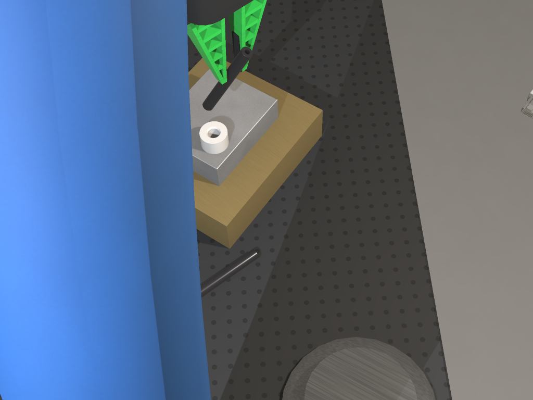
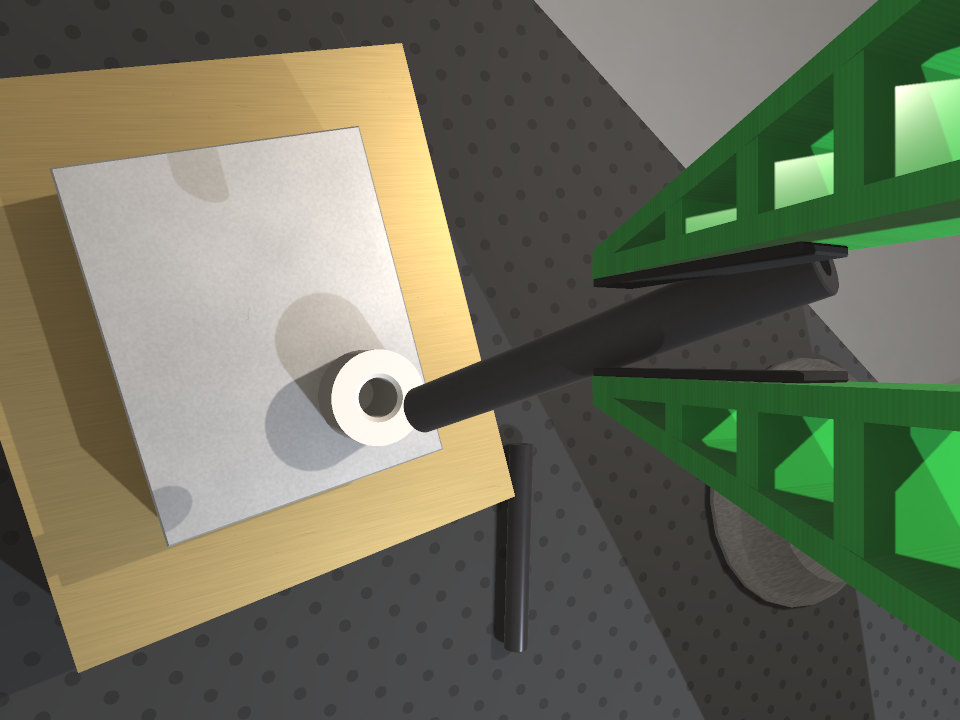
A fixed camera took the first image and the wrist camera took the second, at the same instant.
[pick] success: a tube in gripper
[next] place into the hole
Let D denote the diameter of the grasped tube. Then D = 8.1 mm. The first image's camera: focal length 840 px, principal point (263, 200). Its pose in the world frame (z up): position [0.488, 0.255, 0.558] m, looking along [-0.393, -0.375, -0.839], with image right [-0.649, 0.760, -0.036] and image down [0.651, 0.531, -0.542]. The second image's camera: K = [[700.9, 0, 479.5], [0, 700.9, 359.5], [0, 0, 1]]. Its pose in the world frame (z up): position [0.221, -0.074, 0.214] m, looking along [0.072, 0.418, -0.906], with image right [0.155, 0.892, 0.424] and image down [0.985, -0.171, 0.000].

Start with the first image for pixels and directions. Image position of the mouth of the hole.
(213, 132)
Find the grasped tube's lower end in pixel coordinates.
(207, 105)
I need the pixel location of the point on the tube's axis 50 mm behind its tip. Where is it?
(235, 67)
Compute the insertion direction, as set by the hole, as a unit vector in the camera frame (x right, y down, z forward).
[0.04, 0.54, 0.84]
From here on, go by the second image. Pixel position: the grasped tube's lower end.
(421, 409)
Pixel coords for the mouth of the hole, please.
(379, 397)
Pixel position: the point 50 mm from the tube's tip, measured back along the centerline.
(674, 316)
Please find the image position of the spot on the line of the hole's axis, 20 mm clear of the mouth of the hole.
(410, 402)
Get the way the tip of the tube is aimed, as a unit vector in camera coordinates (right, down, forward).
[-0.70, 0.29, 0.65]
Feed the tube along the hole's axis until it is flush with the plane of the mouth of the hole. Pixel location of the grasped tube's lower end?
(372, 400)
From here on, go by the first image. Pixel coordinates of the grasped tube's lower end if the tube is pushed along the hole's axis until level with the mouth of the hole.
(211, 131)
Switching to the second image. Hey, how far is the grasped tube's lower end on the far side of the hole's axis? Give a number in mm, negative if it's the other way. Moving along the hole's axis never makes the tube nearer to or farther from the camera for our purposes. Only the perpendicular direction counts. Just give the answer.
-1
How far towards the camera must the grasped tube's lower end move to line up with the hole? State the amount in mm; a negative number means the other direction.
-1
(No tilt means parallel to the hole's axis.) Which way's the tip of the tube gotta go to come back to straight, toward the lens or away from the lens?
Away
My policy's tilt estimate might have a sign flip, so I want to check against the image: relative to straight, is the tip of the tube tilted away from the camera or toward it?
The tip is tilted toward the camera.
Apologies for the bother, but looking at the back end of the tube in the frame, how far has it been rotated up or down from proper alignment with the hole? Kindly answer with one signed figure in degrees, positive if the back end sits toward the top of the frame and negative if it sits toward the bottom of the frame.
+20.5°
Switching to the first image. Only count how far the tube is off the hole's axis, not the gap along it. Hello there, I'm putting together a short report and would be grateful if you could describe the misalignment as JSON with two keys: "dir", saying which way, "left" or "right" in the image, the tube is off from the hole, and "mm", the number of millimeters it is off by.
{"dir": "left", "mm": 1}
